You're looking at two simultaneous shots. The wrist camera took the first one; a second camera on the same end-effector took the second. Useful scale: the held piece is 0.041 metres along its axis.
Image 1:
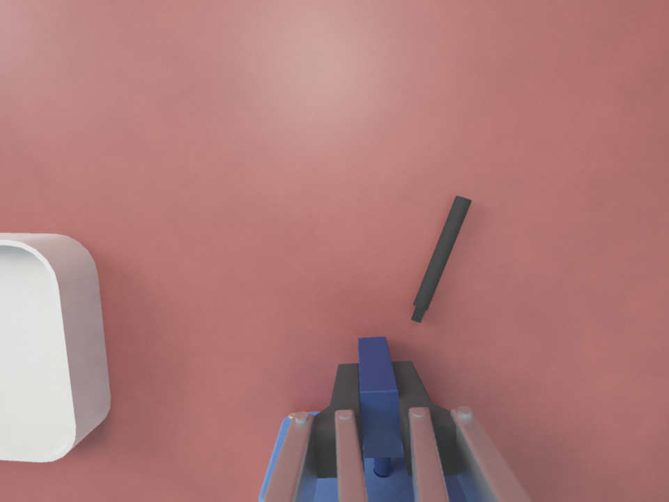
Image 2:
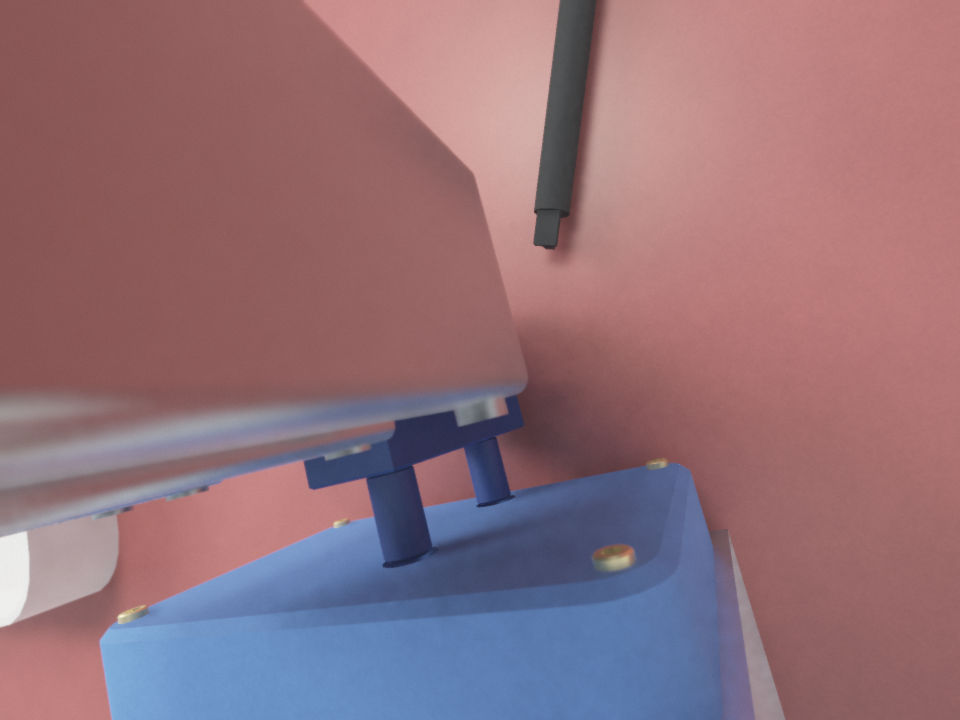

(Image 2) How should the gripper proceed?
It's lined up and straight, so guide it straight in.
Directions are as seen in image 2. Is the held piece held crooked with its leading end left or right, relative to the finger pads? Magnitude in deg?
0 deg
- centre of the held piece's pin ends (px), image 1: (380, 442)
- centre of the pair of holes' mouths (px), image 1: (380, 442)
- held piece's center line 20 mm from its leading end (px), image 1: (377, 403)
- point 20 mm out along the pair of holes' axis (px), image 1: (378, 403)
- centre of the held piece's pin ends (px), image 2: (459, 523)
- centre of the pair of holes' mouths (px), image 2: (460, 524)
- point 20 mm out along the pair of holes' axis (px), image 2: (433, 413)
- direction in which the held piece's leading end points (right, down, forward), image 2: [0.25, 0.96, -0.11]
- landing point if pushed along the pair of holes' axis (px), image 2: (459, 524)
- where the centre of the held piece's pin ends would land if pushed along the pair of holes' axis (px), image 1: (380, 442)
